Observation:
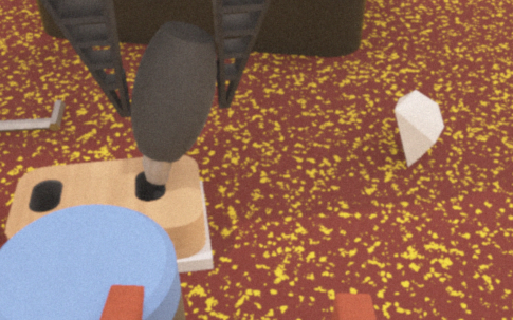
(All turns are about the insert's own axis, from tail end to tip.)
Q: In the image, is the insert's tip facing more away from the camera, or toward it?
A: away
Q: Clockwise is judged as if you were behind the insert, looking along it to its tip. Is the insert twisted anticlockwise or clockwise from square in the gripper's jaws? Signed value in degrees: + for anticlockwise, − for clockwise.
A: 8.7
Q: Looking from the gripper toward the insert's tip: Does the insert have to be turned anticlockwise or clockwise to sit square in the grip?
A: clockwise
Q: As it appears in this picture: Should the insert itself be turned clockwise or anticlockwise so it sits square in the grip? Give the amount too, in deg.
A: 8.7° clockwise
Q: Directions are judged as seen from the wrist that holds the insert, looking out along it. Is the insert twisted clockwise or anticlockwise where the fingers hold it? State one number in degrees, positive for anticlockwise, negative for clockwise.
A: 8.7
